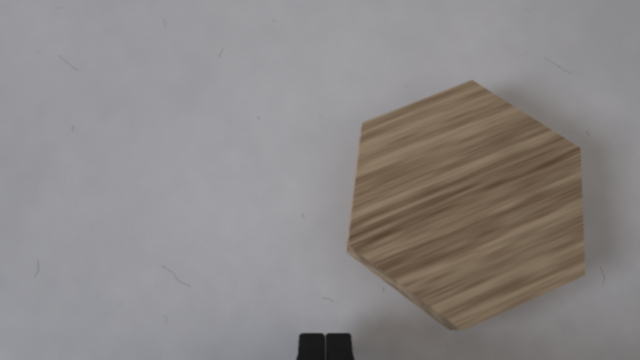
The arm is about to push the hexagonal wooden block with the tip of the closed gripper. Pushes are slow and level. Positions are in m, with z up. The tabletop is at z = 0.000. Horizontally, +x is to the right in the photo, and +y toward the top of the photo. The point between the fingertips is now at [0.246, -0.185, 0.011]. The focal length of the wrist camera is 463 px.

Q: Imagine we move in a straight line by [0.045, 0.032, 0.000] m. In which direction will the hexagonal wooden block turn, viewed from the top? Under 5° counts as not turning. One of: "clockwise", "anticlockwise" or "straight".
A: anticlockwise

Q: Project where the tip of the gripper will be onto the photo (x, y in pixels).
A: [456, 252]

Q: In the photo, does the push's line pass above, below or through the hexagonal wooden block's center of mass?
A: Below it
